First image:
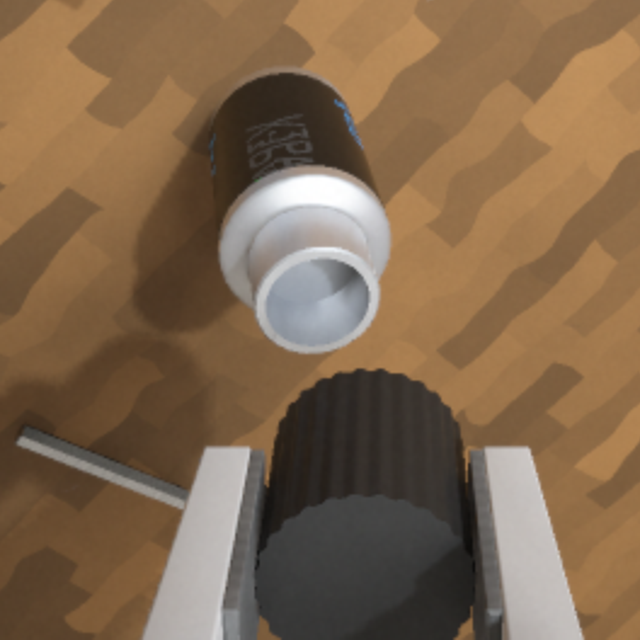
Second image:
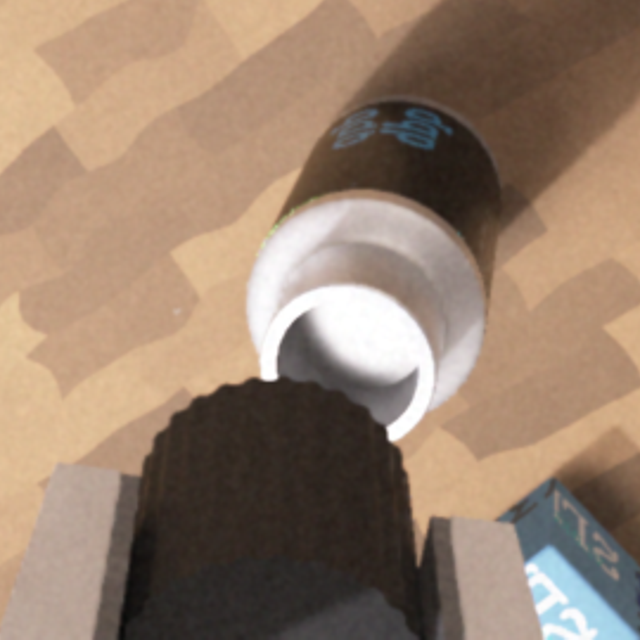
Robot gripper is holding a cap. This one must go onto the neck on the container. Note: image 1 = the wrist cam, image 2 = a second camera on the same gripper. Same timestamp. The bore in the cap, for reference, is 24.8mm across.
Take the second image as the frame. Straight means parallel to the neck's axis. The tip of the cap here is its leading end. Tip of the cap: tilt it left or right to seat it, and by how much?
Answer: Right by 11°

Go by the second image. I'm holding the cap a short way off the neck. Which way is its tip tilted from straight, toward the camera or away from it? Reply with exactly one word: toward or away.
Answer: toward

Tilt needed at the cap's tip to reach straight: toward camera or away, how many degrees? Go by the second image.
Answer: Away, 4°

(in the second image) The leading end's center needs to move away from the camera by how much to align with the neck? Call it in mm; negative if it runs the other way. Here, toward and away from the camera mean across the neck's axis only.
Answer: 1.6

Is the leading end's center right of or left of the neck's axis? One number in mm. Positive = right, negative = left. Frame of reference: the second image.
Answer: -3.4
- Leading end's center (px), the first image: (368, 450)
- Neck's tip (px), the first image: (317, 302)
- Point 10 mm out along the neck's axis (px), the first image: (325, 337)
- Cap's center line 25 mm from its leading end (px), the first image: (365, 573)
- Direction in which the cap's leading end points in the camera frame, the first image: [0.00, -0.30, 0.95]
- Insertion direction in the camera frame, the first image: [-0.18, -0.39, 0.90]
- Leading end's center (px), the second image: (274, 493)
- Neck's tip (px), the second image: (347, 368)
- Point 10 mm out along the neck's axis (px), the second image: (335, 405)
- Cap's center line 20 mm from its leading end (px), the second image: (270, 629)
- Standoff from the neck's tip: 35.4 mm
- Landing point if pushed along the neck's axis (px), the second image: (325, 348)
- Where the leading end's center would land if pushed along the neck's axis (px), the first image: (335, 310)
